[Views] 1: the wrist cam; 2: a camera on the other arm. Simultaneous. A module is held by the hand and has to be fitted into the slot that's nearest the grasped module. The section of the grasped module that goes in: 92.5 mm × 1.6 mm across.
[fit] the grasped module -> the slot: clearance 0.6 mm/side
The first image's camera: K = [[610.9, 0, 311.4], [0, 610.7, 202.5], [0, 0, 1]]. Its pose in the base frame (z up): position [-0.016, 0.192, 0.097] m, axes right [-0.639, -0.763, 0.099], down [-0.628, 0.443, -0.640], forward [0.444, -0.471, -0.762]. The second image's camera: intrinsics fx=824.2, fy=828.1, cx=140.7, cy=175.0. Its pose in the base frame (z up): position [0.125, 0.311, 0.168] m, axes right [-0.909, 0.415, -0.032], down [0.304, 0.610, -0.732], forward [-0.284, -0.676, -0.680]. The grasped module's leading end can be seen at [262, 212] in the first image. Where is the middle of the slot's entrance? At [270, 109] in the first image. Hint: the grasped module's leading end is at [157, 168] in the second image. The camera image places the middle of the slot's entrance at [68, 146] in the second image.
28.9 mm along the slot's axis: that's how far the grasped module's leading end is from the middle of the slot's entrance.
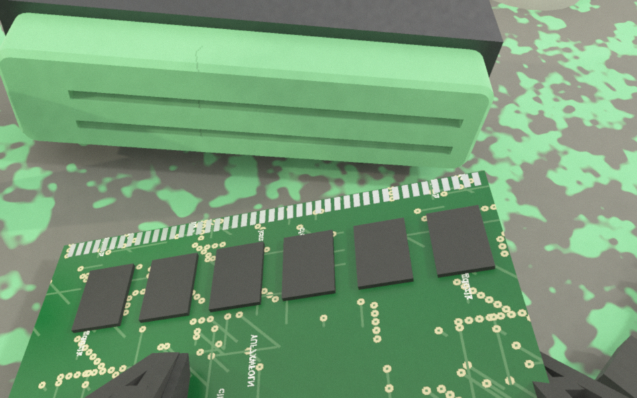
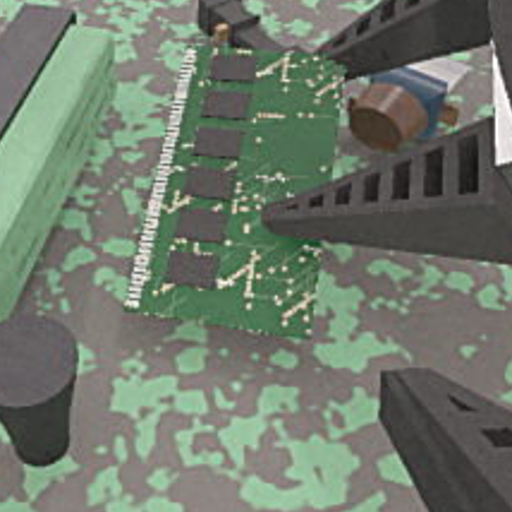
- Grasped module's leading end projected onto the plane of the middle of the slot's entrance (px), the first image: [268, 119]
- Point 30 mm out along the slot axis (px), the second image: [161, 160]
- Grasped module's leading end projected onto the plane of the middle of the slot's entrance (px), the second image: [69, 154]
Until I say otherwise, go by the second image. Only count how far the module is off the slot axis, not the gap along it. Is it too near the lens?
No
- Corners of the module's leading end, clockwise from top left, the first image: [73, 243], [472, 171], [473, 177], [77, 247]
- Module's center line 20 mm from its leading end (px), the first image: [257, 288]
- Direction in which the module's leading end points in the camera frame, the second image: [-0.96, -0.10, 0.27]
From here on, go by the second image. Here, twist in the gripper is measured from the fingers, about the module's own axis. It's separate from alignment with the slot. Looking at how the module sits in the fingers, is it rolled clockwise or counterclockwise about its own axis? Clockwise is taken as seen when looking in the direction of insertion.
Counterclockwise
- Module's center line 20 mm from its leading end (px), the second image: [221, 175]
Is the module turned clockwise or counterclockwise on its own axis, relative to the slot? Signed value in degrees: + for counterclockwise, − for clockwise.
20
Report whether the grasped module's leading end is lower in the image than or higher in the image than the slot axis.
Lower
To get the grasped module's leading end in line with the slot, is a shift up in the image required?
Yes
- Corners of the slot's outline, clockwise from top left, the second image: [110, 59], [110, 66], [15, 256], [13, 249]
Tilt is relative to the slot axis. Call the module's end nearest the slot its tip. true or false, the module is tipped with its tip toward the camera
false
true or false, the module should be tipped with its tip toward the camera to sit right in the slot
true
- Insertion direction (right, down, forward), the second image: [-0.96, -0.16, 0.21]
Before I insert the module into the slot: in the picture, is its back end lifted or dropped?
Lifted
